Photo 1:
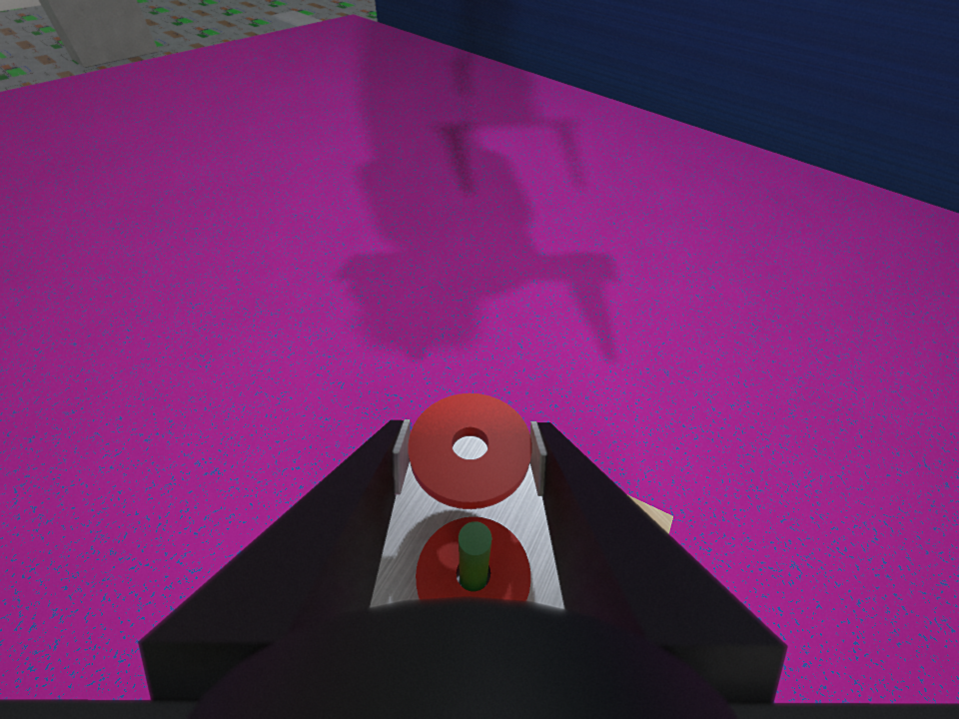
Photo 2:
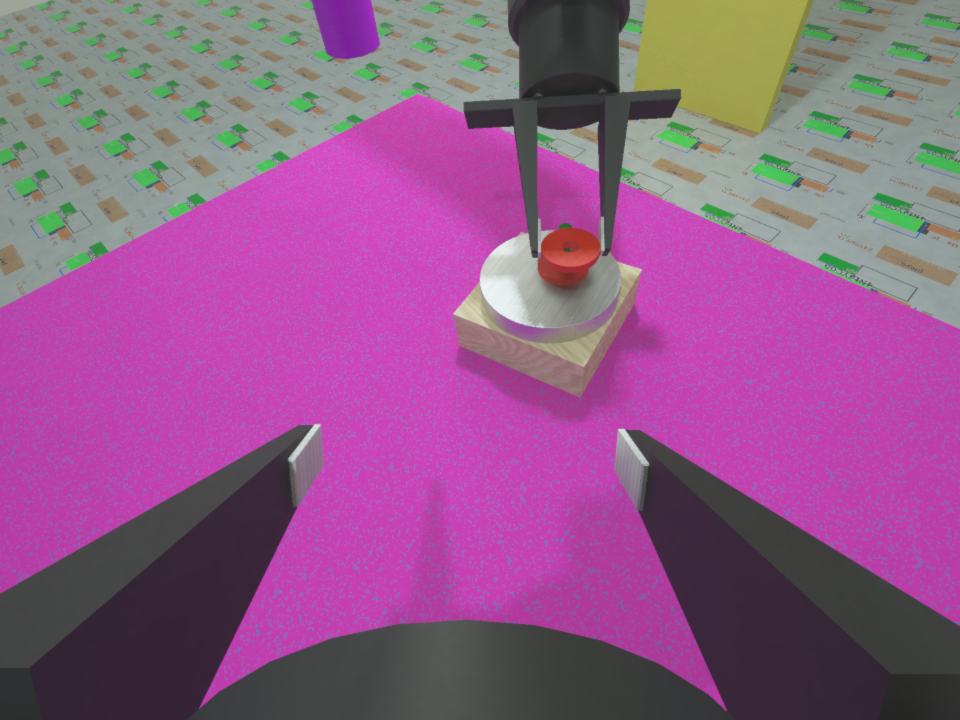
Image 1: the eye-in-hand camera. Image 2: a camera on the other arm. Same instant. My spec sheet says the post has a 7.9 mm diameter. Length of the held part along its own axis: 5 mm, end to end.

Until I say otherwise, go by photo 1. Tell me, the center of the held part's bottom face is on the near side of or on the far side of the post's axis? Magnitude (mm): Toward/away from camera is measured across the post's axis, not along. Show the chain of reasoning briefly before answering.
Photo 1: leading end at [470, 451], post at [475, 538]
Photo 2: leading end at [569, 253], post at [565, 227]
Let g be the gap along the axis, d the offset away from photo 1's camera, and s the offset to the right in photo 1
s ≈ -1.9 mm
In photo 1 it looks 21.5 mm out along the axis: 0.34 g + 0.94 d + 0.02 s = 21.5
In photo 2 it looks -13.8 mm out along the axis: 0.79 g - 0.61 d - 0.04 s = -13.8
Solving: g = 0.1 mm, d = 22.9 mm
Final answer: Far side, 22.9 mm
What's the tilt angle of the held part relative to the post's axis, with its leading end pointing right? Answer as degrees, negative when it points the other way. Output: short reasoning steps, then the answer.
Leading end at [470, 451]
10 mm back along its center line: [470, 431]
If it were straight, that would be at [470, 431]
The difference has a component of 0.0 px right
At about 3.97 px/mm, that's 0.0 / 3.97 = 0.0 mm
Its rear end leans asin(0.0 / 10) = 0° that way
Final answer: 0
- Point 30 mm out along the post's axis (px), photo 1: [477, 480]
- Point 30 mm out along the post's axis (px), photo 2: [567, 181]
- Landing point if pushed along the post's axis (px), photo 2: [569, 253]
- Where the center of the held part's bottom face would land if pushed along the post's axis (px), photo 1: [470, 452]
